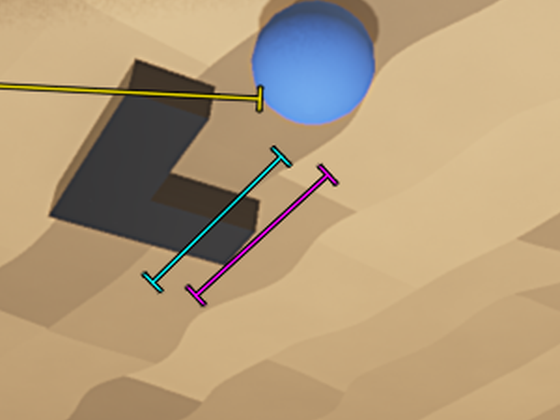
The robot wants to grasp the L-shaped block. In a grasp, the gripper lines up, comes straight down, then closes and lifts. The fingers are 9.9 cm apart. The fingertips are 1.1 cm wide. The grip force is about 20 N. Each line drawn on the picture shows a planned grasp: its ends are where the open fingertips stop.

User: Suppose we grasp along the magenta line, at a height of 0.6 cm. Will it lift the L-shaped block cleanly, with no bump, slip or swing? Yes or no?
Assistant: No
